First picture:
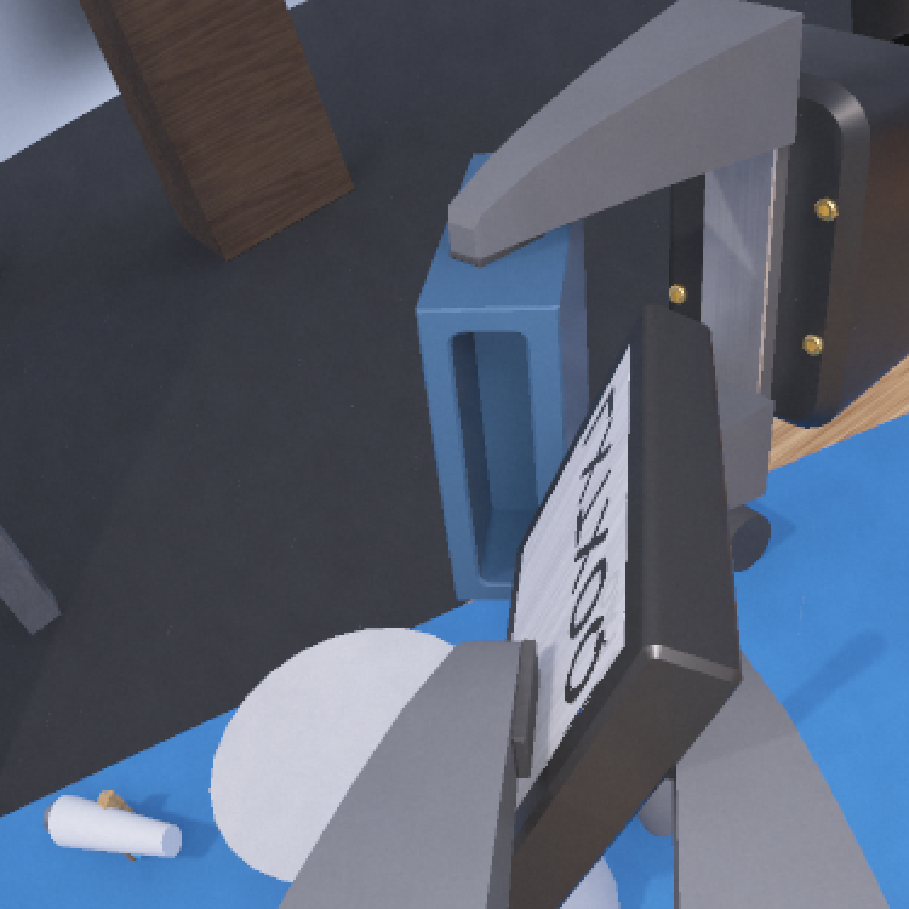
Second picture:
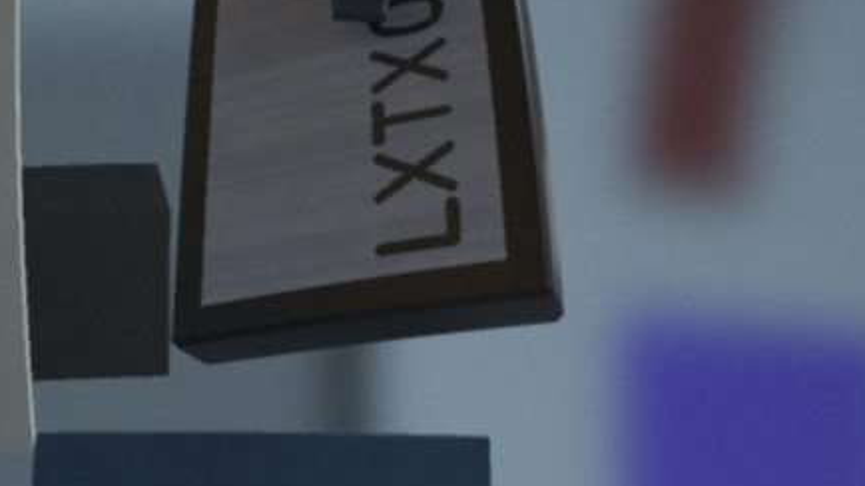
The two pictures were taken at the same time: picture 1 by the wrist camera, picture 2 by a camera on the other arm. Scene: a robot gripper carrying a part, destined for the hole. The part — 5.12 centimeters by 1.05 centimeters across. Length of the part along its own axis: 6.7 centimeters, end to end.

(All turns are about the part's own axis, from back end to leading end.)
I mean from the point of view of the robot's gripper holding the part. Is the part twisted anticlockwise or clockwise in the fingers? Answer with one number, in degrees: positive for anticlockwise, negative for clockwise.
-24.6
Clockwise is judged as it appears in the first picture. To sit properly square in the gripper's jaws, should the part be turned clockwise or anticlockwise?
anticlockwise
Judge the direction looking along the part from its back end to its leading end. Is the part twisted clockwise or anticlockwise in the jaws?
clockwise
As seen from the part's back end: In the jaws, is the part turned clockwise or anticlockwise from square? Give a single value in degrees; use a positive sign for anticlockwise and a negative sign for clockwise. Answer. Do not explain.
-24.6
